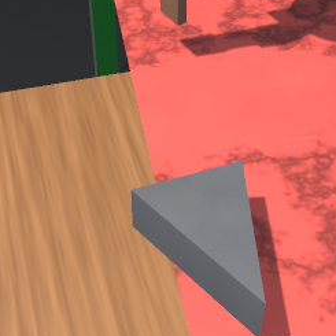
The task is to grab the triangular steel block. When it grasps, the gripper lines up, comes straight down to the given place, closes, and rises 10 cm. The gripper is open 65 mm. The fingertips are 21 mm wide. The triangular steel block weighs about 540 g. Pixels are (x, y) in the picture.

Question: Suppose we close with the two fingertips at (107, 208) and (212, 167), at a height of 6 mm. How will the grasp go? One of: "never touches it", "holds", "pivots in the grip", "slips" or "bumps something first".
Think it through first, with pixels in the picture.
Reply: Way in: clear.
Between the pads: nothing. They close 3 mm to the side of it.
Answer: never touches it
